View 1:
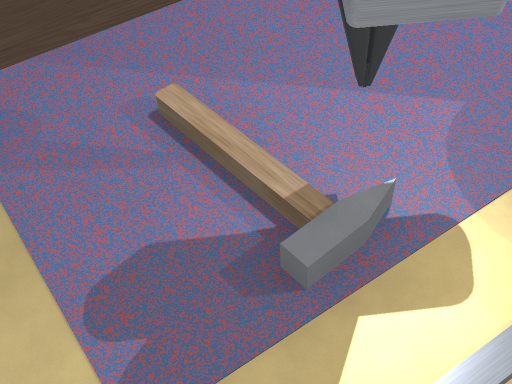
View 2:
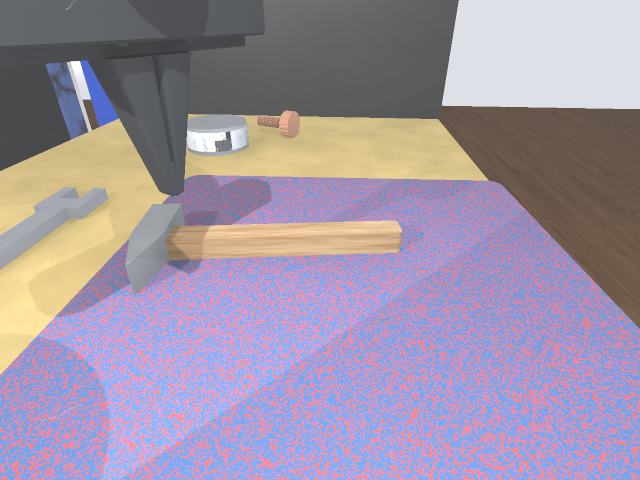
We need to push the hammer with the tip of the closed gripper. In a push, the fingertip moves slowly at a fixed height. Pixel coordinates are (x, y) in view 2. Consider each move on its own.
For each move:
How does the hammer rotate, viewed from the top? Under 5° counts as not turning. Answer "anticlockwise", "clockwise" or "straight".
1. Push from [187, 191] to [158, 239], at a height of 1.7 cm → anticlockwise
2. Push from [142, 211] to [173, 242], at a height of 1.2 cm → clockwise
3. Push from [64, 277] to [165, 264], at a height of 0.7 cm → anticlockwise
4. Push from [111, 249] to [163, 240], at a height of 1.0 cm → straight
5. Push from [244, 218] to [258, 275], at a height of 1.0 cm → clockwise
